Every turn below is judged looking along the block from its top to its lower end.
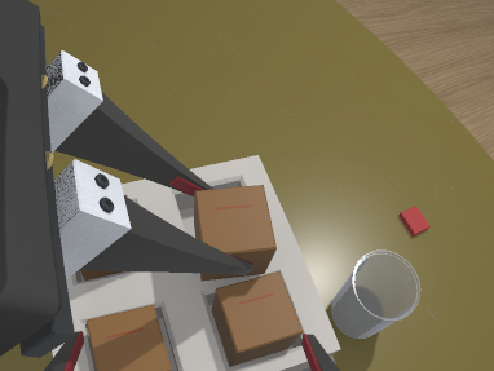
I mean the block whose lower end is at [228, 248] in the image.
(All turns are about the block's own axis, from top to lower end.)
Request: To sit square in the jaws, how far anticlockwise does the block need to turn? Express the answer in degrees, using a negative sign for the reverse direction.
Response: 9.4

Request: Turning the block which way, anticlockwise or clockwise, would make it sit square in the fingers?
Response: anticlockwise
